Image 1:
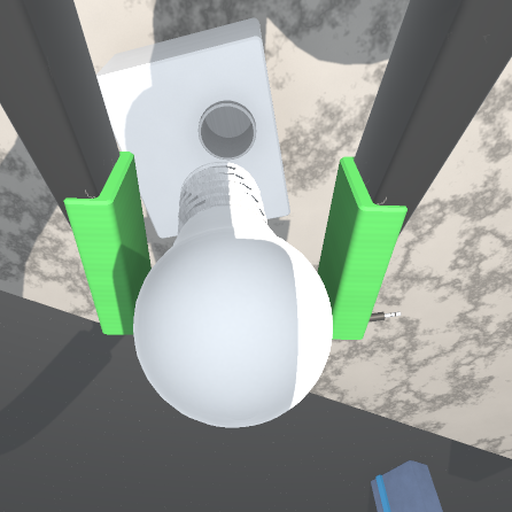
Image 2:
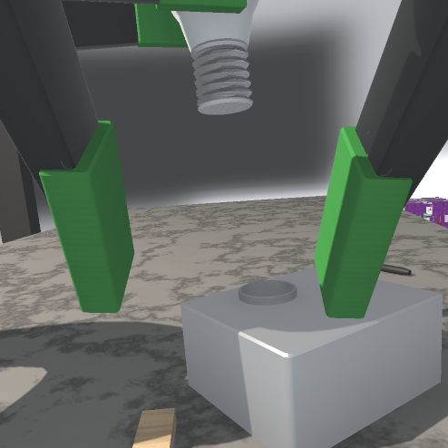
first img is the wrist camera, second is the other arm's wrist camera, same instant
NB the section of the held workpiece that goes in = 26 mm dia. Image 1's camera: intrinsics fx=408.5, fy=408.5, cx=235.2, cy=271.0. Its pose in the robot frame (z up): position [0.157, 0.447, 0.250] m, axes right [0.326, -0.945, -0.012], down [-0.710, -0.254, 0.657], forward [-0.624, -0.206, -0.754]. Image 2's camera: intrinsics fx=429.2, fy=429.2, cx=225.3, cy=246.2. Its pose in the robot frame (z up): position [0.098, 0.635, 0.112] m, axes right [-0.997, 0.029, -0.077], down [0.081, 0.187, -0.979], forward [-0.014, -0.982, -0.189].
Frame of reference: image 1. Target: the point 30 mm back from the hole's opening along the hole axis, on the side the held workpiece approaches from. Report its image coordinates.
[225, 159]
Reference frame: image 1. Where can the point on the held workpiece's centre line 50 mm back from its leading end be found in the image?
[231, 311]
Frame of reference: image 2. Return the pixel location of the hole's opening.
[267, 288]
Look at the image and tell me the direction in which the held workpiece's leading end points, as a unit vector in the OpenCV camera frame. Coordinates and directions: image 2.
[0.11, 0.99, 0.09]
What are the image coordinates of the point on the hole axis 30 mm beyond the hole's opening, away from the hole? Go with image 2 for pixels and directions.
[263, 229]
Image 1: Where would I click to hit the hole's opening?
[227, 133]
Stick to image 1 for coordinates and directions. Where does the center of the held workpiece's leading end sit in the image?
[219, 196]
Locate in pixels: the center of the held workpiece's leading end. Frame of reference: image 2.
[225, 108]
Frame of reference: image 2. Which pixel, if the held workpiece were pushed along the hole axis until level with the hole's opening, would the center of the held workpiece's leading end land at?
[239, 293]
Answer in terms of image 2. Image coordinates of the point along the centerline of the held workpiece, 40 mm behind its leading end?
[216, 17]
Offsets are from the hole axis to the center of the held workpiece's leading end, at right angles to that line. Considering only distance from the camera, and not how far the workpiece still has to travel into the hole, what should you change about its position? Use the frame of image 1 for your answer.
Move it farther from the camera
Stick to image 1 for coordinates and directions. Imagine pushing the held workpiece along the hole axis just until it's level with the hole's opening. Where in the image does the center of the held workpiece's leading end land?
[227, 102]
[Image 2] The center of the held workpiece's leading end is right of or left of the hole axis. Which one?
left
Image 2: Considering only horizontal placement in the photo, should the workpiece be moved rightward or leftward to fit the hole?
It should be moved rightward.
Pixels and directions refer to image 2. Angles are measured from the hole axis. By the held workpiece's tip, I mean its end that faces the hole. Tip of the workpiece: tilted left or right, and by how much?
Right by 2°
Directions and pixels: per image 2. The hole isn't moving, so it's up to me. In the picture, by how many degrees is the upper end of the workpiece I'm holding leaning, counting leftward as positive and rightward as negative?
2°
